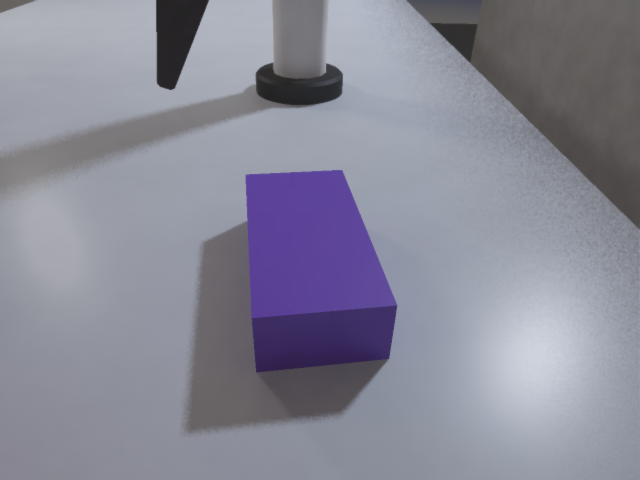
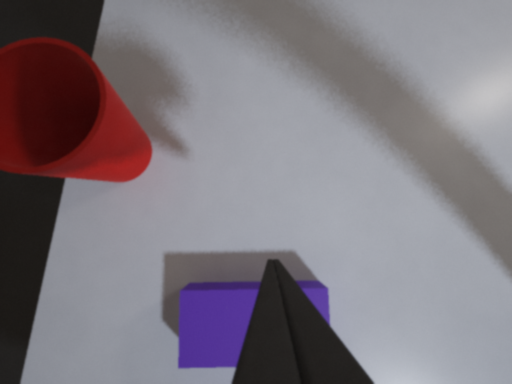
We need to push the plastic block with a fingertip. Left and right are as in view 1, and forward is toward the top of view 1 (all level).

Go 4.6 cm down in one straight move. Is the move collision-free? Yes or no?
Yes
